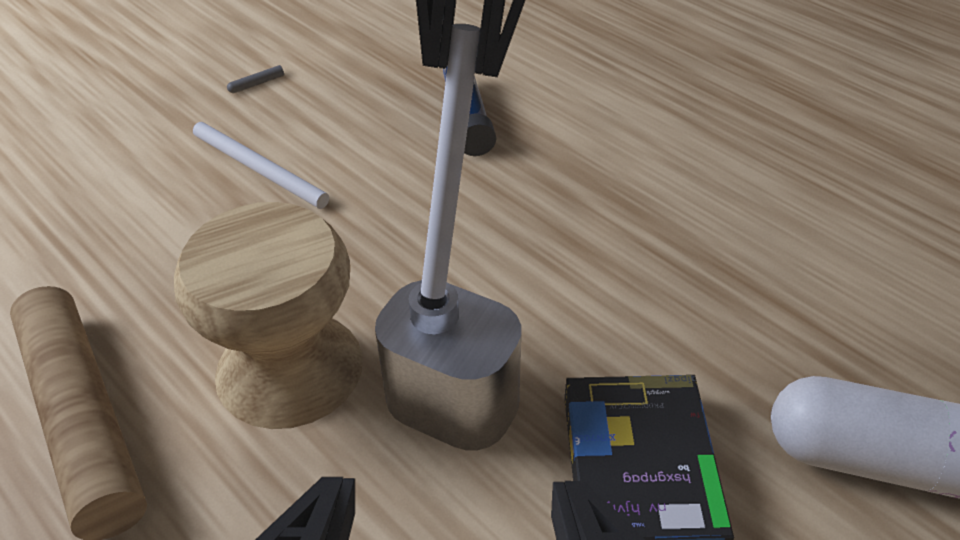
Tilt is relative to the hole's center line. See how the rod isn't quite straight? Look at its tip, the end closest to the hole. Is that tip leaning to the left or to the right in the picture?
Left
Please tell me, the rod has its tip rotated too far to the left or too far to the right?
Too far to the left.
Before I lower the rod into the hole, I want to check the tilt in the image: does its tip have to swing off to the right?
Yes
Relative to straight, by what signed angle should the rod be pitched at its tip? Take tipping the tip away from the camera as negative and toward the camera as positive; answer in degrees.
-16.5°
